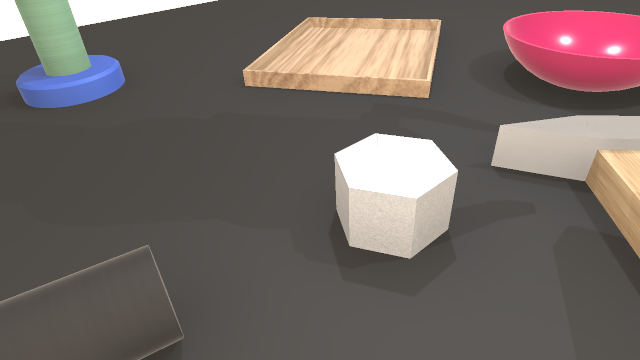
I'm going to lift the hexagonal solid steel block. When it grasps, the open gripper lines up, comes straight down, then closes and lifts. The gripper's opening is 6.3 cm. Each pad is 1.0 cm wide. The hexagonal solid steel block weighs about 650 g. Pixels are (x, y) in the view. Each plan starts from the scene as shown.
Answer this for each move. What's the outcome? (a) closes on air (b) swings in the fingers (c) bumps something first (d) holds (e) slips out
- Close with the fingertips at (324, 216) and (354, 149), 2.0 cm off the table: e
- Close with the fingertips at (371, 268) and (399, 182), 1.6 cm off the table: c
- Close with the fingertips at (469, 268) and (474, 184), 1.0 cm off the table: a
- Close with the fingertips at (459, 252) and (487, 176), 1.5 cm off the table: a
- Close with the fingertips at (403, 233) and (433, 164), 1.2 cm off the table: c
